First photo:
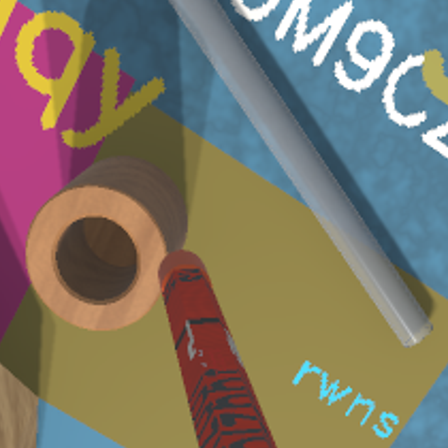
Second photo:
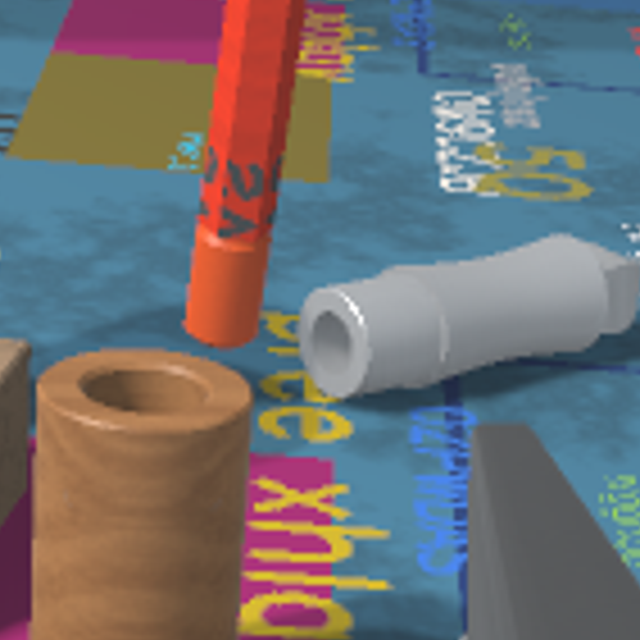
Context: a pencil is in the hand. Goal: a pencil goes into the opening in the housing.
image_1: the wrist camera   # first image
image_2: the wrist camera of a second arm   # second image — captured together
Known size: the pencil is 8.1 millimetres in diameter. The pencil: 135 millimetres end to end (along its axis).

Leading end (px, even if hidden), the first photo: (181, 273)
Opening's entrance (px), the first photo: (96, 259)
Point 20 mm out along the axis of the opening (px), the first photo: (77, 283)
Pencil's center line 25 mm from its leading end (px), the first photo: (193, 308)
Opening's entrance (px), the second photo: (146, 387)
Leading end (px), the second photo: (220, 335)
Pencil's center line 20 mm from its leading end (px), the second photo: (243, 169)
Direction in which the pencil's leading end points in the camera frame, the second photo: [-0.16, 0.82, 0.55]
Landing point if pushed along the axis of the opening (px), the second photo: (213, 438)
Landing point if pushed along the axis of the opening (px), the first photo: (188, 259)
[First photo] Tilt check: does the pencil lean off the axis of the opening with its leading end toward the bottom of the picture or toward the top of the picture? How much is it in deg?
Up, 1°
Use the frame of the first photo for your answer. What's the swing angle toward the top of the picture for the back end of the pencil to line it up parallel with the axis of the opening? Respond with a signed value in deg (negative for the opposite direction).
1
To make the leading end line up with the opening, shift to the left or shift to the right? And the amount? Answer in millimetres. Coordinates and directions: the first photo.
Left, 16.3 mm
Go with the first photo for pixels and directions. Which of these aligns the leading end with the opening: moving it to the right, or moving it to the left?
Left
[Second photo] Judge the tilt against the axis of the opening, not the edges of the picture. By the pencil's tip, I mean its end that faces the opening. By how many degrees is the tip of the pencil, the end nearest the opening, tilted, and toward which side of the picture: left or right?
4° to the left
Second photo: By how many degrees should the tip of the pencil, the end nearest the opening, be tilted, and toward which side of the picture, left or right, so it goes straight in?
4° to the right
